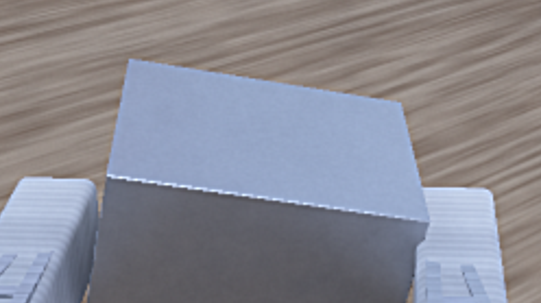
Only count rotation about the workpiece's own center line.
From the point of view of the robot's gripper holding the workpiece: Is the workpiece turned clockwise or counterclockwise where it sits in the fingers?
Clockwise
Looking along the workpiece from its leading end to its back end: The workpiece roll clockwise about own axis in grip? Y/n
No
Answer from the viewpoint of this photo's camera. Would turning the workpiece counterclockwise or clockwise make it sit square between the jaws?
Counterclockwise
